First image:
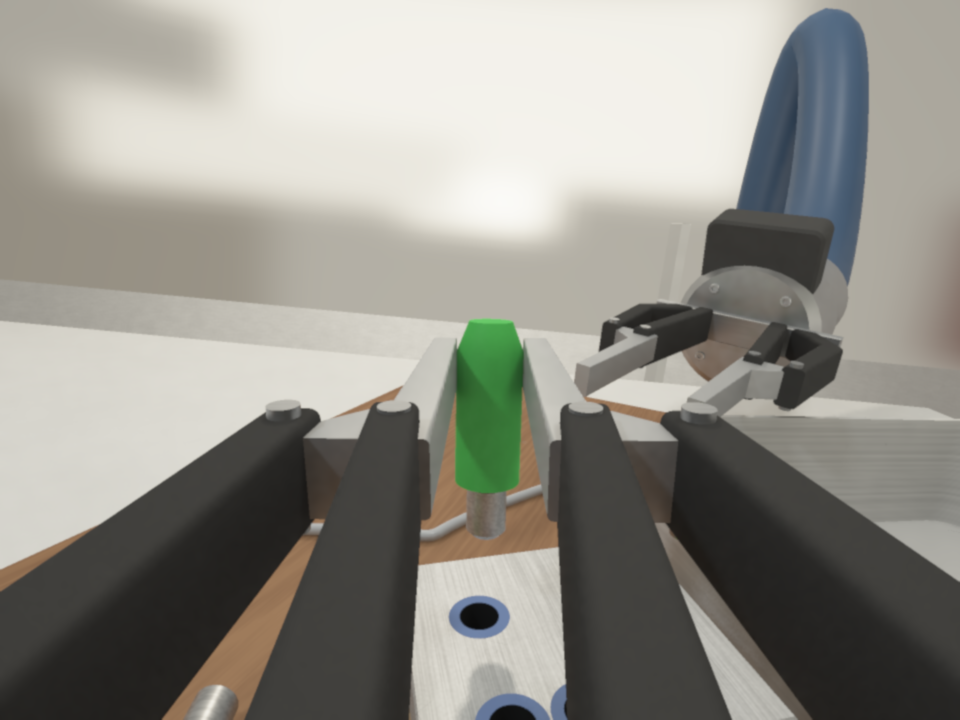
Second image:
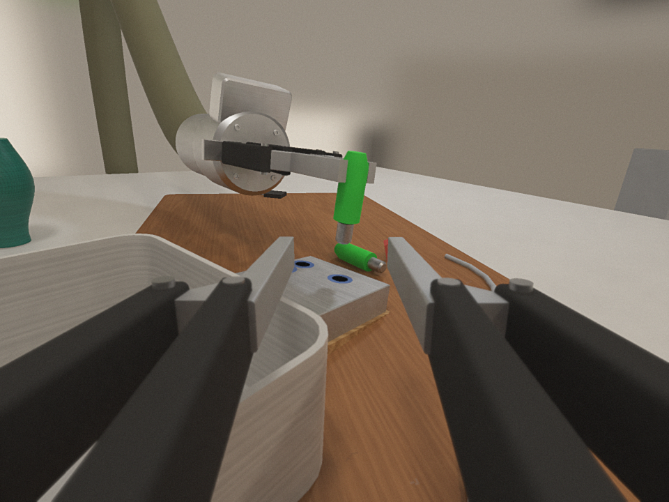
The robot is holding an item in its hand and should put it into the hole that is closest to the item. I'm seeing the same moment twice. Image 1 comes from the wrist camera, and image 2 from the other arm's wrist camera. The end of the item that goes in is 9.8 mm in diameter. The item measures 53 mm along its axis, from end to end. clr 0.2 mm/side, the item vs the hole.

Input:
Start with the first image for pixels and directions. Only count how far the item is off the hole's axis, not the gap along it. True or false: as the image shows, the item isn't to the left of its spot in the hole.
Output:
True

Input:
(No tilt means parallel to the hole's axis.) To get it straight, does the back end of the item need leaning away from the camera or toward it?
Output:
Toward the camera

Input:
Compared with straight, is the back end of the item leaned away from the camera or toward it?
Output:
Away from the camera
